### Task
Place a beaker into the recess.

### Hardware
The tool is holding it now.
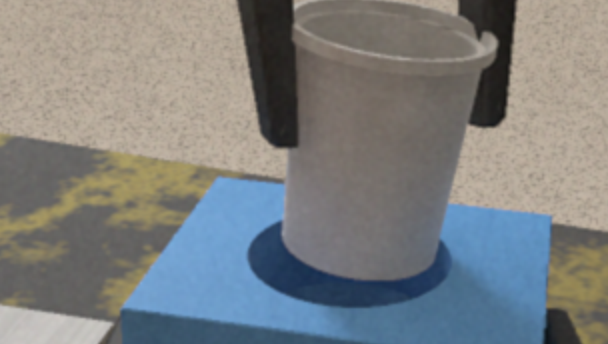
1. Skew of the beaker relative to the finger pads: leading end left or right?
Left
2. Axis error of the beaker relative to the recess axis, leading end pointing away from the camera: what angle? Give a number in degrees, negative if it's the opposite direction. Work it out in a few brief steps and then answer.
If it were straight, the beaker would be seen about 62° from end-on
It's seen about 63° from end-on
Its rear end leans 63 - 62 = 1° farther from the camera, so its leading end points closer to the camera
=> -1
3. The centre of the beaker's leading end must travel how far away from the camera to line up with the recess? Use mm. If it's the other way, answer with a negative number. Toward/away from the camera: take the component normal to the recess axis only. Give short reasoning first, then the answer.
Leading end at (359, 242), recess at (349, 254)
Gap along the axis ≈ 1.4 mm
Pushed straight in, it lands at (358, 249)
Its miss has a component of 5.5 px farther from the camera
Scale that way ≈ 2.95 px/mm
Offset = 5.5 / 2.95 = 1.9 mm
=> -1.9
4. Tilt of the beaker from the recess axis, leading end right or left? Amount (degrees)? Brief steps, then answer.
Leading end at (359, 242)
30 mm back along its center line: (385, 66)
If it were straight, that would be at (366, 65)
The difference has a component of 19.4 px right
At about 6.63 px/mm, that's 19.4 / 6.63 = 2.9 mm
Its rear end leans asin(2.9 / 30) = 6° that way, so its leading end points left
=> 6 degrees left
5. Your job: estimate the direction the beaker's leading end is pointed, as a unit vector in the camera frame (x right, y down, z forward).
[-0.13, 0.91, 0.38]
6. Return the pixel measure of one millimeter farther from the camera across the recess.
3.0
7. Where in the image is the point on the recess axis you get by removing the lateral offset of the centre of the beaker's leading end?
(349, 247)
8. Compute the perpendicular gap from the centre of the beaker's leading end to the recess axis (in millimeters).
2.3
